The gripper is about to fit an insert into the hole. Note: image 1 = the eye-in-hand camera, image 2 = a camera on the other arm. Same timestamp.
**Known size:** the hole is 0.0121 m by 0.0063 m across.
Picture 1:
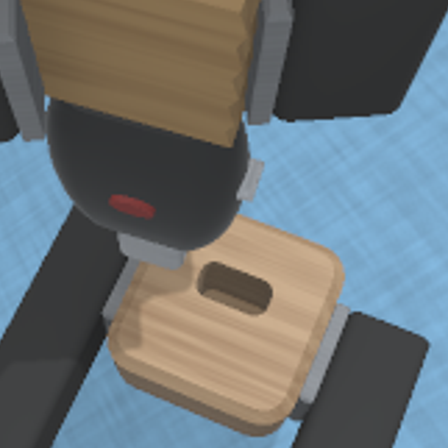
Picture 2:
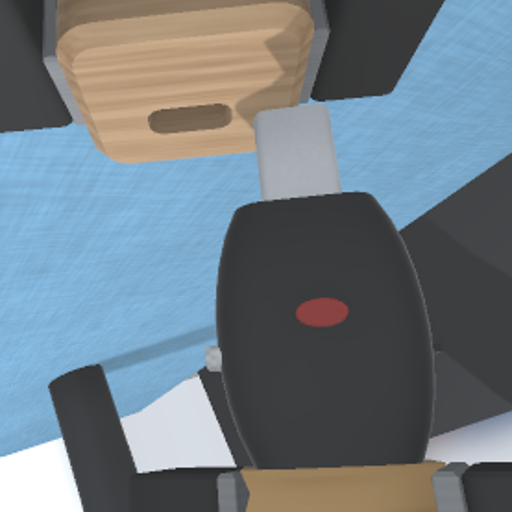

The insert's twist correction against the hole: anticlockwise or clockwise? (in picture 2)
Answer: The twist correction is clockwise.
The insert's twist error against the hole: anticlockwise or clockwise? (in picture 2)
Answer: The twist error is anticlockwise.
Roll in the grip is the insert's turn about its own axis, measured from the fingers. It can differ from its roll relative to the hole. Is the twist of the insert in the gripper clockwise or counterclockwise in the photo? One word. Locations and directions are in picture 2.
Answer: clockwise
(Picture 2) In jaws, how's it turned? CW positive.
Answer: +22.1°
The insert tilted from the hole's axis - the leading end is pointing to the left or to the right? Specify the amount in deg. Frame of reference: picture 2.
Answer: right, 1.6°
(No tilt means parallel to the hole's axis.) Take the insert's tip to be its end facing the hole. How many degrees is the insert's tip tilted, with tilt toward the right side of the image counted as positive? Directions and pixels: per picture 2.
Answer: 1.6°
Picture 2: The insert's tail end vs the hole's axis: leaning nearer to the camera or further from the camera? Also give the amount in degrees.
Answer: further, 1.2°
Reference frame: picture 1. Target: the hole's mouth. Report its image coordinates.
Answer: (234, 288)
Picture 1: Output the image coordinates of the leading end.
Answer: (153, 250)
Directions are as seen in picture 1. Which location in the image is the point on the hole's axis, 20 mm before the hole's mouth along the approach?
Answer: (240, 242)
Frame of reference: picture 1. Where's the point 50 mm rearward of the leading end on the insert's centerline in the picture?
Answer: (142, 72)
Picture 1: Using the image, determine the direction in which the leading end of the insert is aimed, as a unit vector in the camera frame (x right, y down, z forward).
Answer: [0.06, 0.28, 0.96]
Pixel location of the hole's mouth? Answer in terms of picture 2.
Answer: (190, 119)
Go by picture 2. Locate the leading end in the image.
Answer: (290, 115)
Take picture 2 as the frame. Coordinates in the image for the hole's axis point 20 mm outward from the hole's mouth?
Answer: (201, 248)
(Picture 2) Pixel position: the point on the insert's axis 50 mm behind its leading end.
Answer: (341, 500)
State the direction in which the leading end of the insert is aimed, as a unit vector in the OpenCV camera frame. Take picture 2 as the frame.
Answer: [-0.05, -0.93, 0.35]
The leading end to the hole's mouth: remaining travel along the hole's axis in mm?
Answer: 0.6 mm
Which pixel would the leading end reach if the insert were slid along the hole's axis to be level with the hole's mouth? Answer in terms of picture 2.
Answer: (289, 112)
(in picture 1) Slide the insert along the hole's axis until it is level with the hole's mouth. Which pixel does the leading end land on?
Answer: (153, 251)
